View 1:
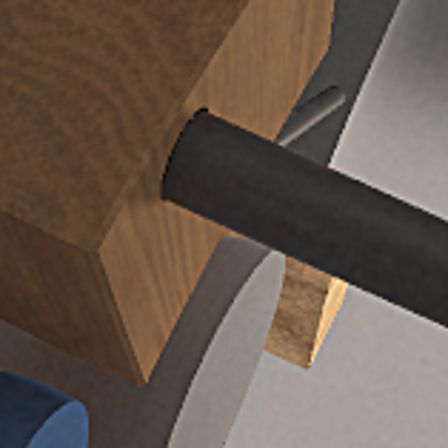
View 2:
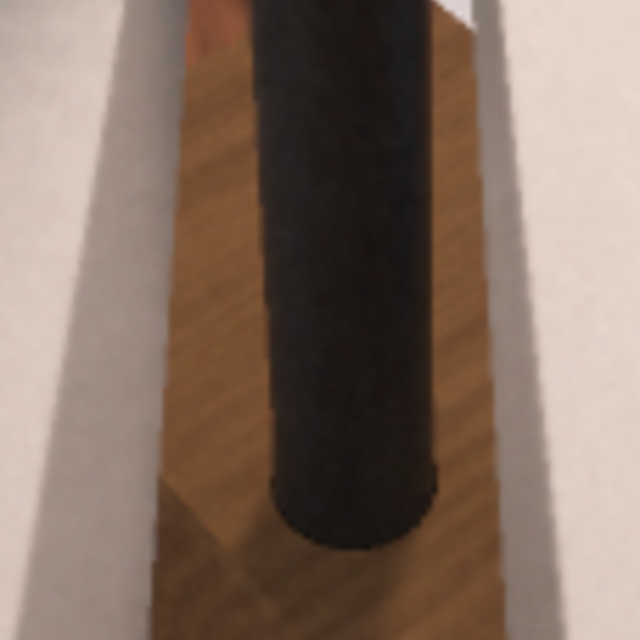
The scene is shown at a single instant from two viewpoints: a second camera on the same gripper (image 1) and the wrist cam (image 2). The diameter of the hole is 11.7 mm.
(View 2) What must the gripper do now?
It's lined up and straight, so push it straight in.
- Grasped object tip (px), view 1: (185,155)
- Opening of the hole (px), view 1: (185,154)
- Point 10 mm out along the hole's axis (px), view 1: (260,188)
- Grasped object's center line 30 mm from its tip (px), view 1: (418,261)
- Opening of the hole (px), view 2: (354,479)
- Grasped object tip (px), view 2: (354,479)
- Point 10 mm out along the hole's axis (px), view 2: (351,378)
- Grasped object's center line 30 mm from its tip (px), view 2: (344,157)
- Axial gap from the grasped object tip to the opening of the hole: 0.2 mm
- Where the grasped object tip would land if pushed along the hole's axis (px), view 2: (354,481)
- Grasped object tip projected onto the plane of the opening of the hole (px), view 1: (184,155)
